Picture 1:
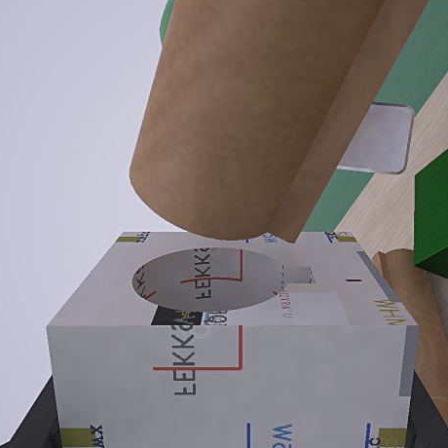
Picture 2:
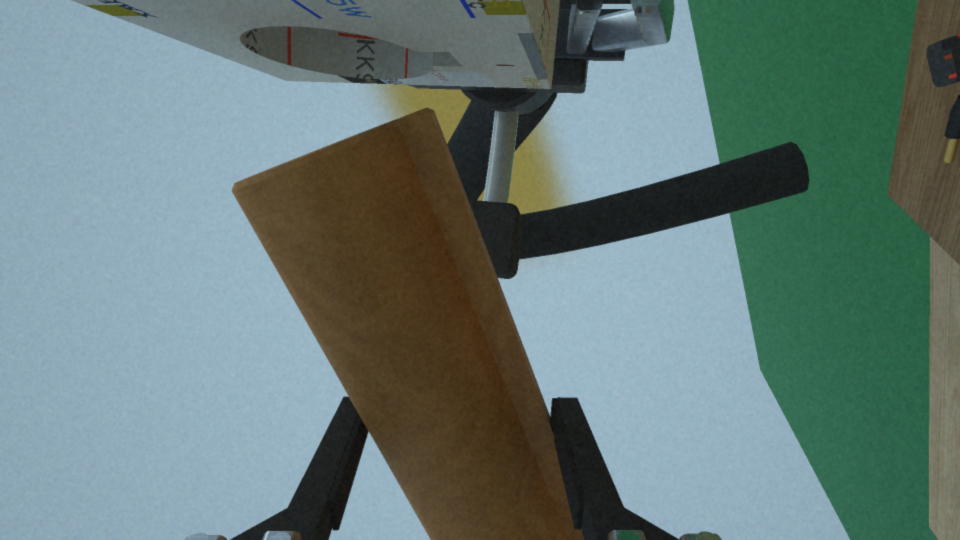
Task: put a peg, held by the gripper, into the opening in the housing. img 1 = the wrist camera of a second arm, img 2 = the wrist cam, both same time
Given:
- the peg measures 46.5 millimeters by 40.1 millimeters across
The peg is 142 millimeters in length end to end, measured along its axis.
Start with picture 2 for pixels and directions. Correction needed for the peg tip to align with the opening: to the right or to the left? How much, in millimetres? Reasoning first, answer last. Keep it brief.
Tip at [319, 149], opening at [341, 57]
Gap along the axis ≈ 20.6 mm
Pushed straight in, it lands at [320, 50]
Its miss has a component of 21.5 px to the left
Scale that way ≈ 4.85 px/mm
Offset = 21.5 / 4.85 = 4.4 mm
Final answer: 4.4 mm right

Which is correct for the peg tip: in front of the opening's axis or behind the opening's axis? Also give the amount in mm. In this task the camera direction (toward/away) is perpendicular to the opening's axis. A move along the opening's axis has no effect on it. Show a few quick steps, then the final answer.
Picture 2: tip at [319, 149], opening at [341, 57]
Picture 1: tip at [204, 193], opening at [211, 274]
Let g be the gap along the axis, d the offset away from picture 2's camera, and s the offset to the right in picture 2
s ≈ -4.4 mm
In picture 2 it looks 19.2 mm out along the axis: 0.98 g + 0.22 d = 19.2
In picture 1 it looks -1.3 mm across the axis (right is positive): -0.57 d + 0.82 s = -1.3
Solving: g = 20.5 mm, d = -4.0 mm
Final answer: 4.0 mm in front

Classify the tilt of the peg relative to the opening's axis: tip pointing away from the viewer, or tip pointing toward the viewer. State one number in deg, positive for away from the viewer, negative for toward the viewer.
-4

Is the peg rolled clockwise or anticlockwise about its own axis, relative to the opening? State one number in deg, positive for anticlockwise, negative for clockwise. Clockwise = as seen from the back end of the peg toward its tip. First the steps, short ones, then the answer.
Across its tip, its midline runs from [231, 183] to [411, 113]
Matched to the opening, that would run from [243, 179] to [406, 115]
So it's rolled about 12° clockwise
Final answer: -12

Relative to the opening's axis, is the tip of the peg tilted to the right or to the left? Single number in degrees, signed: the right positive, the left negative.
-27

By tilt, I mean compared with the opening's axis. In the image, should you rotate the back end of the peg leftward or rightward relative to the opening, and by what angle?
Leftward, 27°
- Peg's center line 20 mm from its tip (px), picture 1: [230, 126]
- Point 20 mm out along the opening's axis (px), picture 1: [209, 200]
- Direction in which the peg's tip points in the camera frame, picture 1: [-0.36, 0.78, 0.51]
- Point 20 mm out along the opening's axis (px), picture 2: [339, 149]
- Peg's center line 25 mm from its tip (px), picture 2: [367, 249]
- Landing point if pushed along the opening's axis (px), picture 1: [206, 266]
